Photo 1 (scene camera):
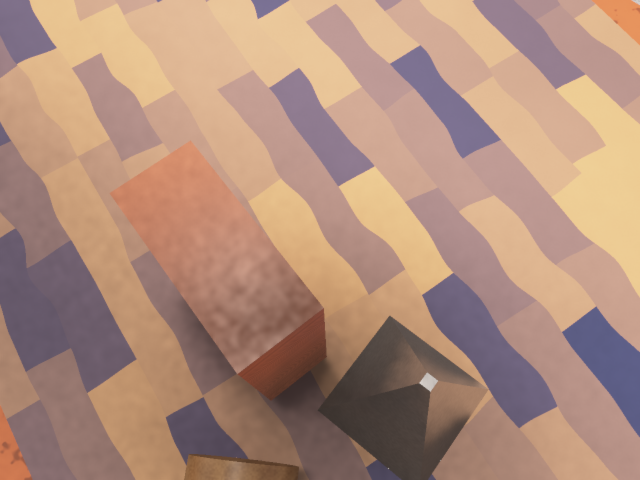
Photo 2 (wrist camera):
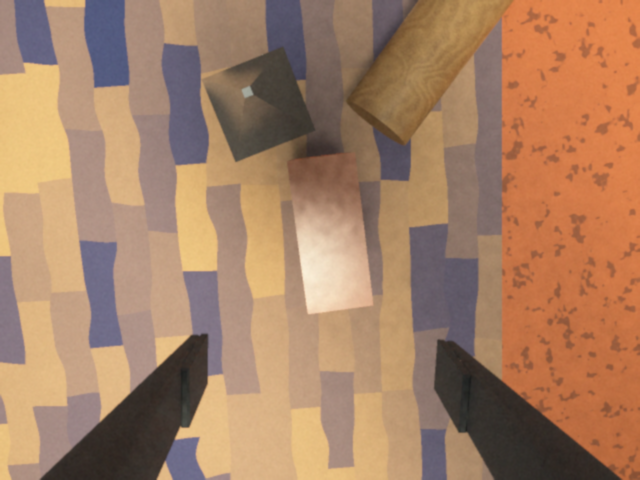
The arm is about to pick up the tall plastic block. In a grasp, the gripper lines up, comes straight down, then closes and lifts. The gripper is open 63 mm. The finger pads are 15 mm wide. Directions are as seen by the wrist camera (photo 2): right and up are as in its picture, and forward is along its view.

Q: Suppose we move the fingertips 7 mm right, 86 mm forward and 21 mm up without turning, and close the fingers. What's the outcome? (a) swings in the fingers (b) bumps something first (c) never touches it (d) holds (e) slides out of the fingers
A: c
